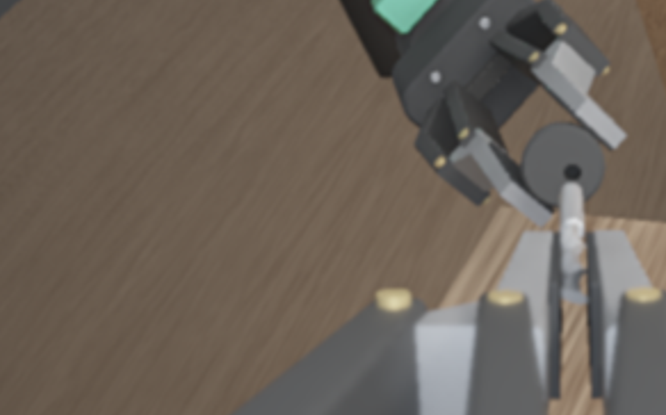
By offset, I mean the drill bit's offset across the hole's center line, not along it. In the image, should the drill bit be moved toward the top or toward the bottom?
Bottom

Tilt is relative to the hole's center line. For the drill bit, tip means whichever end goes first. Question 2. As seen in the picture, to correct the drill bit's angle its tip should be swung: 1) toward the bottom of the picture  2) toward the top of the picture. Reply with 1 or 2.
1
